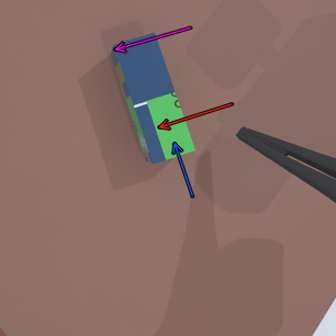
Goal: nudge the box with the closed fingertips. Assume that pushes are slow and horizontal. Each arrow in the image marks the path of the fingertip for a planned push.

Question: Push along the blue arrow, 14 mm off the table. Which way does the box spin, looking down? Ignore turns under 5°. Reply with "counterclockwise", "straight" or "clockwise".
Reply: straight
